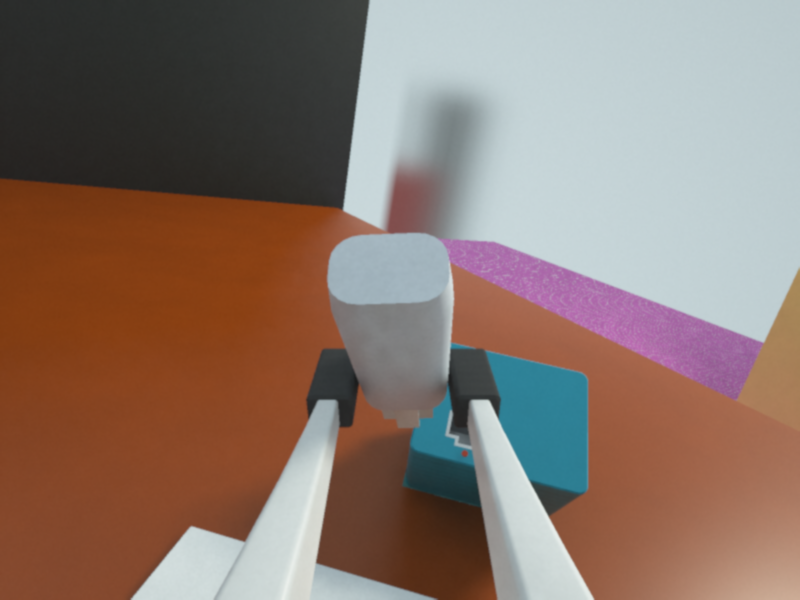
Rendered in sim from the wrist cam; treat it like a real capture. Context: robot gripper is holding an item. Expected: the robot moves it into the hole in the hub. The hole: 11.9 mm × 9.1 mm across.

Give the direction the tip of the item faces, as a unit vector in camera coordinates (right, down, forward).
[0.06, 0.52, 0.85]

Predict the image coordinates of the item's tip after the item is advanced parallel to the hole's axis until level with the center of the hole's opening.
(403, 454)

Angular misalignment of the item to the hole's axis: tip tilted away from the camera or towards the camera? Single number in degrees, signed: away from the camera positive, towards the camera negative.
+6

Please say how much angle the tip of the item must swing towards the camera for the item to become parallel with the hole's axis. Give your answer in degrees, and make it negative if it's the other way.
+6

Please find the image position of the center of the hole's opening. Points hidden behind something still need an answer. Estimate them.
(468, 428)

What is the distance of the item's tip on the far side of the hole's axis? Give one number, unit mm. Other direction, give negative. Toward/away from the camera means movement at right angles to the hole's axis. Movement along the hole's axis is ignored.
-15

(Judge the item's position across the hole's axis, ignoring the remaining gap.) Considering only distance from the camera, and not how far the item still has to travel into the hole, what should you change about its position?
Move it farther from the camera

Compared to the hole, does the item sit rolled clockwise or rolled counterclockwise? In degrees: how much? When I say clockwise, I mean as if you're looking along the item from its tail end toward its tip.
Counterclockwise, 14°

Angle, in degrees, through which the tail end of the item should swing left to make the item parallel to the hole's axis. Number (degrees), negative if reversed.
-4

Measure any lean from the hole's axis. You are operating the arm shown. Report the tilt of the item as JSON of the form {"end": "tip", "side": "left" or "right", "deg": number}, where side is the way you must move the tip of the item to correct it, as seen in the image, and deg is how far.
{"end": "tip", "side": "left", "deg": 4}

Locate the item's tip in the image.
(408, 405)

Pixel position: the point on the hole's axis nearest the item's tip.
(491, 374)

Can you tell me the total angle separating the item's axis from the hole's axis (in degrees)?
7°
